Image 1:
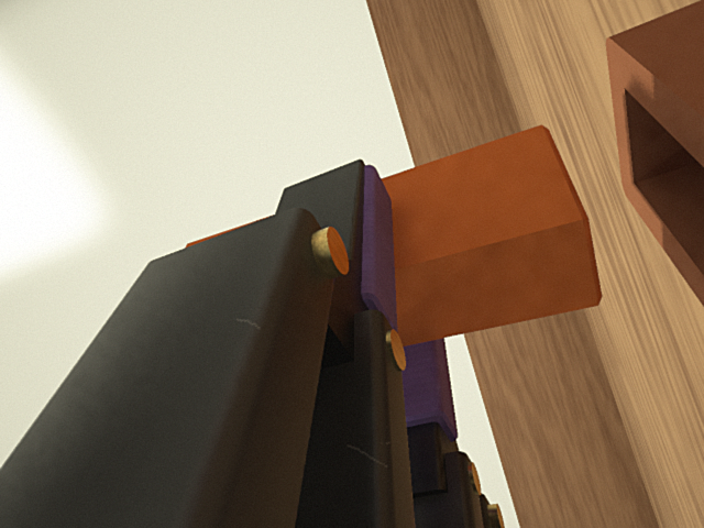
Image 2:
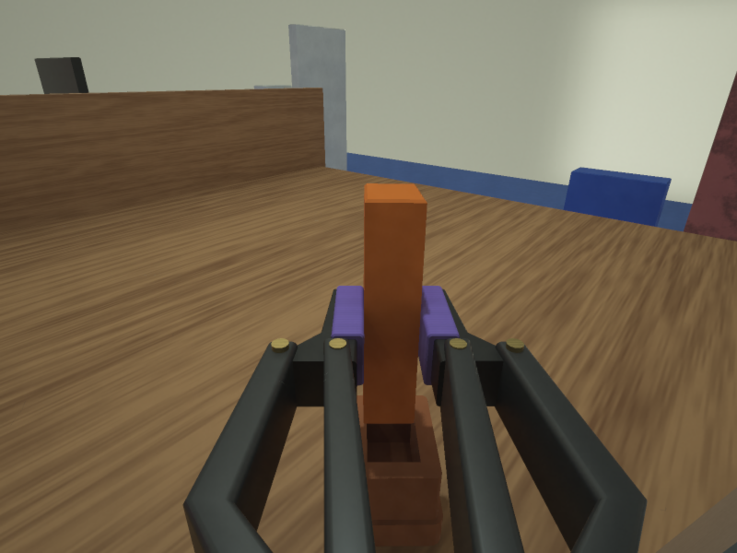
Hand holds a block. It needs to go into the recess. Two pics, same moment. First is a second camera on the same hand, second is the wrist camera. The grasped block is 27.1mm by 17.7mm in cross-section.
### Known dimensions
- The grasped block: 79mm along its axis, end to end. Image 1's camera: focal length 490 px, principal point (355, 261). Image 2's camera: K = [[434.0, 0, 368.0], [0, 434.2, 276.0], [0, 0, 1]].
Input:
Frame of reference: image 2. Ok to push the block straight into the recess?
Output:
Not yet. Swing the block's rear end 3° to the near side, pivoting on its tip. Move the block 2.3 mm right and 3.3 mm to the near side. Then guide it straight in.
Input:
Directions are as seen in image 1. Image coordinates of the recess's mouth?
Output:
(667, 183)
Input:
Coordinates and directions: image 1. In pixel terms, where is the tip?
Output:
(574, 208)
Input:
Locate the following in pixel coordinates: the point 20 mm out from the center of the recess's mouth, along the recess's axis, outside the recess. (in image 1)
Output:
(529, 226)
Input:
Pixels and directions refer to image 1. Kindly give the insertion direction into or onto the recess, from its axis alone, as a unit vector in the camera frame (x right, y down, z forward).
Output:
[0.91, -0.29, -0.29]
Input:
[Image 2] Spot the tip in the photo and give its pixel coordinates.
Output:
(386, 400)
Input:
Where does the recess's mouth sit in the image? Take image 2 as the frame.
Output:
(391, 432)
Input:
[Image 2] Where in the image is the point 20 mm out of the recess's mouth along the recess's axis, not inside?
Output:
(393, 390)
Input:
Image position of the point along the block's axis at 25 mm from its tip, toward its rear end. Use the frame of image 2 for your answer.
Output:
(388, 342)
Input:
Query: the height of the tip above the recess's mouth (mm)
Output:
12.5
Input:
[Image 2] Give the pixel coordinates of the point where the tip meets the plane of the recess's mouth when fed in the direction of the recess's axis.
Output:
(385, 425)
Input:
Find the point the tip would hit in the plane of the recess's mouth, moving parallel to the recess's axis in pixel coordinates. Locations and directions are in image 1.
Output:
(657, 181)
